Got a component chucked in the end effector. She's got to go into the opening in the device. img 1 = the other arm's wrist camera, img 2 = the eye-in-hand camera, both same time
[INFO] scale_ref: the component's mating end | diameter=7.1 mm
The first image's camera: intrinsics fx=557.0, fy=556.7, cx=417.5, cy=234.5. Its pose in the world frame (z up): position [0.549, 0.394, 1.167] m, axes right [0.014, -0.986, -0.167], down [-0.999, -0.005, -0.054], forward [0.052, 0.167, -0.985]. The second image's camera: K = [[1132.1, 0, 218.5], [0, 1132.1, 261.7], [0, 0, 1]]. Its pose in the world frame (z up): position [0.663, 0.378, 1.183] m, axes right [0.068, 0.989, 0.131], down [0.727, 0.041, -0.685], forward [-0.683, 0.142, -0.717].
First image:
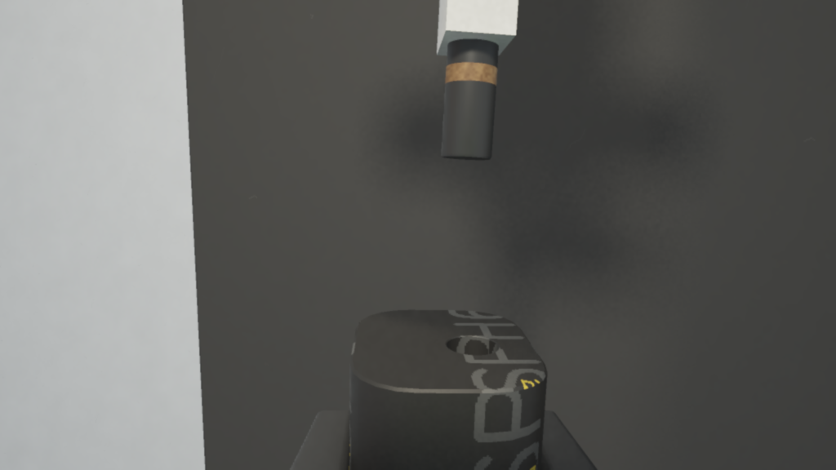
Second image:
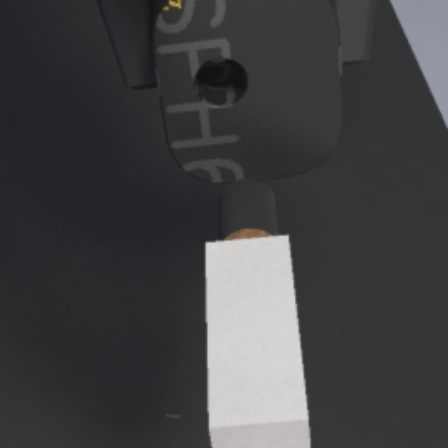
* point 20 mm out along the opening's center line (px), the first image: (478, 205)
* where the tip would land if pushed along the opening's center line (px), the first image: (458, 335)
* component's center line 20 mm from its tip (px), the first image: (475, 12)
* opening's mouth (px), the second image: (221, 83)
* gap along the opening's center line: 26.1 mm
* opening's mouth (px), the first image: (472, 344)
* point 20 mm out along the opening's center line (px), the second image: (228, 151)
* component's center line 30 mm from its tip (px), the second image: (257, 377)
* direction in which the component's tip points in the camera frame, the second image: [-0.02, -0.64, 0.77]

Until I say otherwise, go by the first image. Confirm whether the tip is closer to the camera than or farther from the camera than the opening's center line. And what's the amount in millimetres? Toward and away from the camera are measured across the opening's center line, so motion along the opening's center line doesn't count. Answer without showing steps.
farther, 3.5 mm

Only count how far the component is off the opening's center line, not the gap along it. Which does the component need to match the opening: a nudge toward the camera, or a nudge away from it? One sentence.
It needs a nudge toward the camera.
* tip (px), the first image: (466, 158)

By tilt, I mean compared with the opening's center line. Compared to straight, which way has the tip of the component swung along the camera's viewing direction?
Toward the camera

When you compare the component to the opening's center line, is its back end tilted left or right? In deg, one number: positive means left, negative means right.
-1.1
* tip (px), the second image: (246, 201)
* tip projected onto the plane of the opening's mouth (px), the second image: (234, 105)
